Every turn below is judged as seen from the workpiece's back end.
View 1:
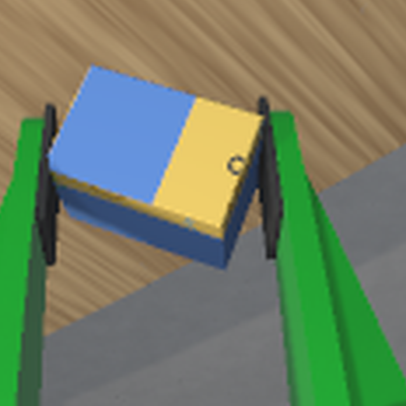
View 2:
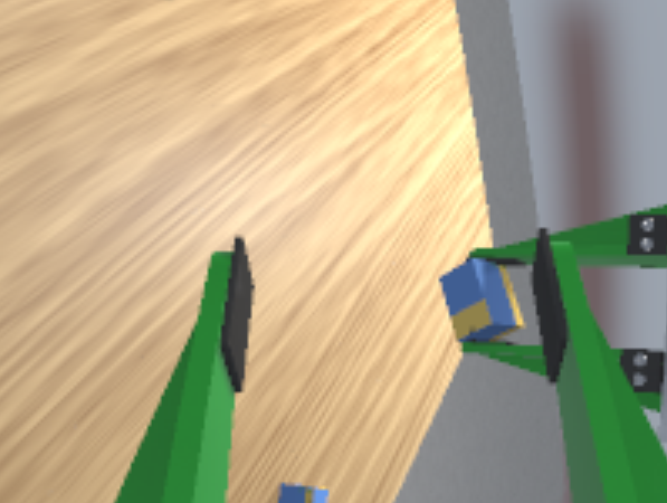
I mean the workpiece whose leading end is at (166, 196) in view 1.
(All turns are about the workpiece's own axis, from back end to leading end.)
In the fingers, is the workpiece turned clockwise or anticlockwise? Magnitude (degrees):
Clockwise, 23°
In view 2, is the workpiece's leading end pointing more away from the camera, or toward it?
Toward
